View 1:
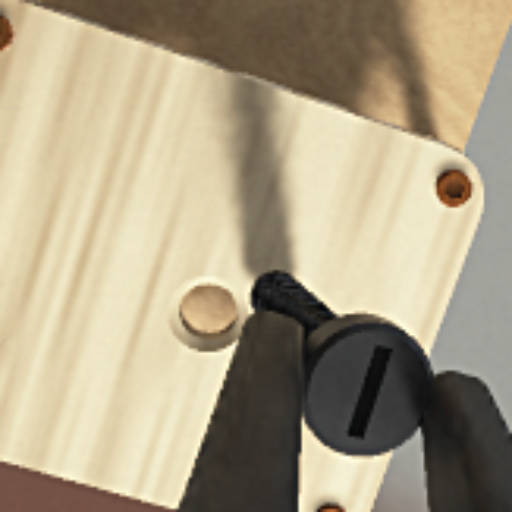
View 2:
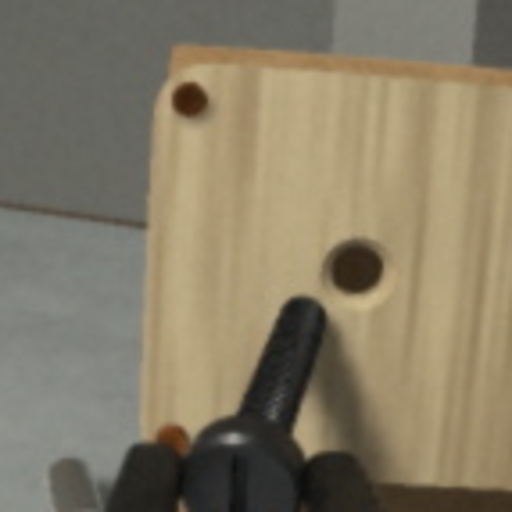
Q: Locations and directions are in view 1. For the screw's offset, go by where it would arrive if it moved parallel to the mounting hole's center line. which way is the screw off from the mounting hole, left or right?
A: right
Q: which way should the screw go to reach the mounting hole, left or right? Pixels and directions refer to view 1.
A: left
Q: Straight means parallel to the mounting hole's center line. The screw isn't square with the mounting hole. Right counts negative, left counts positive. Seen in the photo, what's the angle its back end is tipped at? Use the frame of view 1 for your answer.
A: -10°
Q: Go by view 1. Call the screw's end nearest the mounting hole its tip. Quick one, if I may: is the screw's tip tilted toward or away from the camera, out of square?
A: Away
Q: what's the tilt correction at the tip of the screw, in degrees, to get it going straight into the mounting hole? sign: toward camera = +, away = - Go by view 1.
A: +6°
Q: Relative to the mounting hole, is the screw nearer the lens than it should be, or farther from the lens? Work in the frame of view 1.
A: Nearer
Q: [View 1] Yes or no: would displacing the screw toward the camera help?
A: No
